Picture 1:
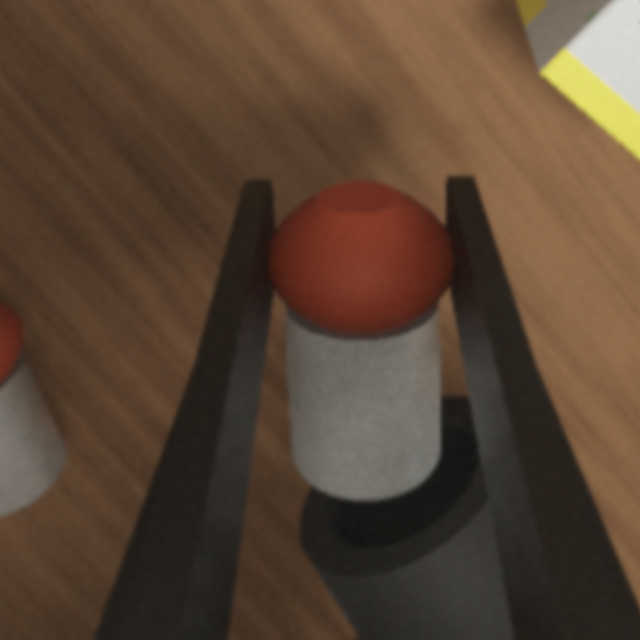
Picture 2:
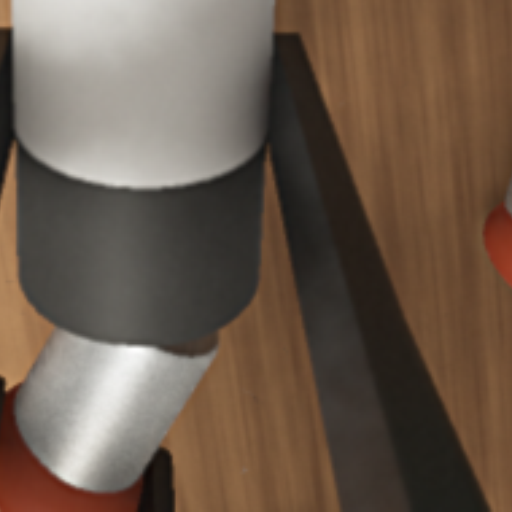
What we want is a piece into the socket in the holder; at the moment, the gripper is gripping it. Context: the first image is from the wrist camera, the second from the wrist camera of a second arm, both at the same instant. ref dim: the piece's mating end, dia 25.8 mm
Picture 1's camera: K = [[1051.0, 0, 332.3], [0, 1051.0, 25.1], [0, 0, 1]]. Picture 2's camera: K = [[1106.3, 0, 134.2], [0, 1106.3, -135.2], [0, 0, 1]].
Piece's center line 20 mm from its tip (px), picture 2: [104, 388]
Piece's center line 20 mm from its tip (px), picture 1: [363, 349]
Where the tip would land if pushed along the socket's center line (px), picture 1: [385, 485]
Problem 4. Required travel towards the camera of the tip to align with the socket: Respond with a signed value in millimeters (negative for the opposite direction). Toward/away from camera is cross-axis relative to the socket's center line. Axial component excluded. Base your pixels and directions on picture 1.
1.2
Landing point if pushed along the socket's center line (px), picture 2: [158, 263]
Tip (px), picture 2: [157, 301]
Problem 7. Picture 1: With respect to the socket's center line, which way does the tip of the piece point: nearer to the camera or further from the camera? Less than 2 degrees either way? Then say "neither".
Further
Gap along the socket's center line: 7.4 mm
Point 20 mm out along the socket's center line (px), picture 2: [136, 363]
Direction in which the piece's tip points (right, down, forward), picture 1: [0.03, 0.97, 0.25]
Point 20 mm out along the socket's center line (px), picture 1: [348, 387]
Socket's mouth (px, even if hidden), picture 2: [138, 264]
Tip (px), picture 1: [365, 452]
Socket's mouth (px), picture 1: [402, 478]
